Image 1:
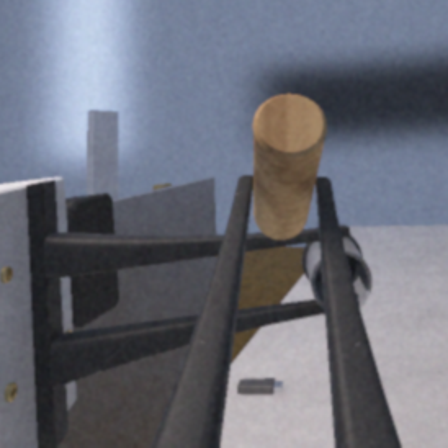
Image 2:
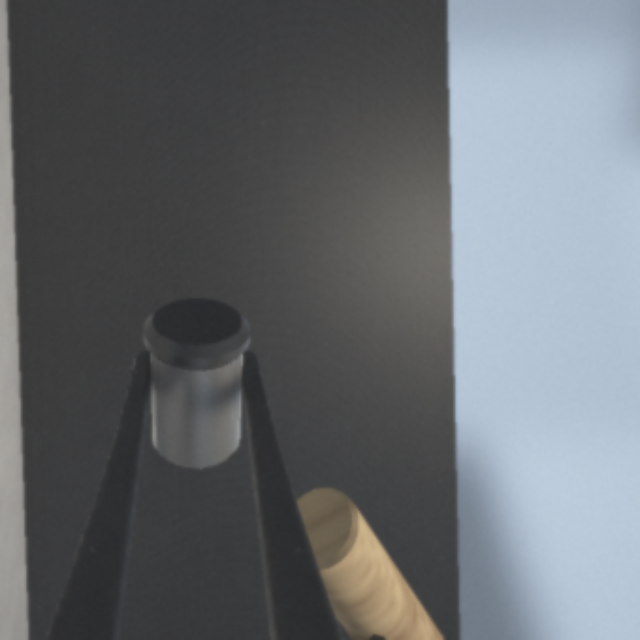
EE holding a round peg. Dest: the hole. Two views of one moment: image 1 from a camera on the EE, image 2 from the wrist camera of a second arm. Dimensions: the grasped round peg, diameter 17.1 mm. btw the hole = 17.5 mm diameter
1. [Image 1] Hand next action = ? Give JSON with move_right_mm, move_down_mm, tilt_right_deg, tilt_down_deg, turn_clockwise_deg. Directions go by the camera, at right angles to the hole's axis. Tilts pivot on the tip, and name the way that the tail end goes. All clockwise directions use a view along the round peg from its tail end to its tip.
{"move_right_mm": 19.9, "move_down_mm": 22.9, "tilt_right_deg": -2, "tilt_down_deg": 31, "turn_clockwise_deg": 0}
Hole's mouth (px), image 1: (341, 282)
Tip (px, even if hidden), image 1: (280, 213)
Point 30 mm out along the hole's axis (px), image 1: (356, 317)
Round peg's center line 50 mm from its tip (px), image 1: (289, 132)
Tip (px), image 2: (317, 524)
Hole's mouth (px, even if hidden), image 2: (196, 436)
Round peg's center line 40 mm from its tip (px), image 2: (390, 626)
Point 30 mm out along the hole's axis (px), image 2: (195, 536)
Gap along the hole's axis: 7.3 mm
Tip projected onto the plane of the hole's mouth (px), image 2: (319, 496)
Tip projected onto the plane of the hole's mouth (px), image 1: (280, 209)

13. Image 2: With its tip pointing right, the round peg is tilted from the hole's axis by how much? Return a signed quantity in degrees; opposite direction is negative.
-29

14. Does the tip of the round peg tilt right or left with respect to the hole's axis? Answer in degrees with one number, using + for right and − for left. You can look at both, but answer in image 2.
-29
